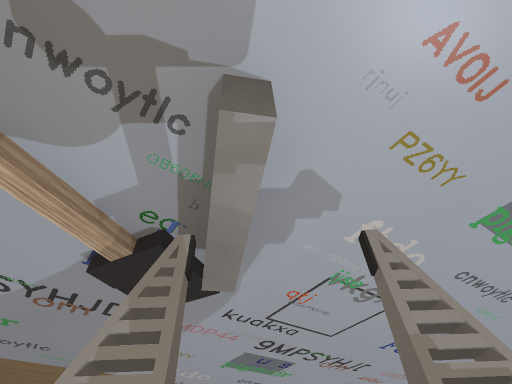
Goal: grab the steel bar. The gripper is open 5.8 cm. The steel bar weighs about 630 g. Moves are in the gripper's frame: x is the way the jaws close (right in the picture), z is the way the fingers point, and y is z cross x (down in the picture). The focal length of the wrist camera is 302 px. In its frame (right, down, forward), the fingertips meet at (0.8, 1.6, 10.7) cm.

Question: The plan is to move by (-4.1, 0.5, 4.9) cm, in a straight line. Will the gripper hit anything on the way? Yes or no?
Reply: Yes

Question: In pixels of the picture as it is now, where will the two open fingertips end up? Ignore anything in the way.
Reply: (122, 165) and (244, 162)

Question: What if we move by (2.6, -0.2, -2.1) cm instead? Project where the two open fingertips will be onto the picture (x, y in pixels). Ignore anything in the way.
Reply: (272, 288) and (463, 283)

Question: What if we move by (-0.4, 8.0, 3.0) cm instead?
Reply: (213, 280) and (308, 277)

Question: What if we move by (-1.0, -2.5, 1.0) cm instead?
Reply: (156, 166) and (338, 162)

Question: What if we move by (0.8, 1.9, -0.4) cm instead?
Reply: (223, 278) and (372, 274)

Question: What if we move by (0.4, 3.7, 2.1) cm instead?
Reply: (220, 251) and (338, 247)

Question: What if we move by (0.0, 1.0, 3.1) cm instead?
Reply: (206, 196) and (335, 193)

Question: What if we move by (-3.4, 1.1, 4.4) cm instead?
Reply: (137, 180) and (258, 177)
